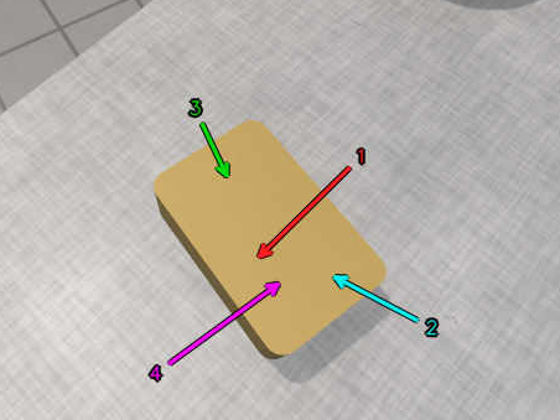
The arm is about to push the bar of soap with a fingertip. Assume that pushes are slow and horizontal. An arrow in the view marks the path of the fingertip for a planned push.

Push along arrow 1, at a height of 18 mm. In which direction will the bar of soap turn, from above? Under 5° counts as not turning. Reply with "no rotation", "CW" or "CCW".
CW
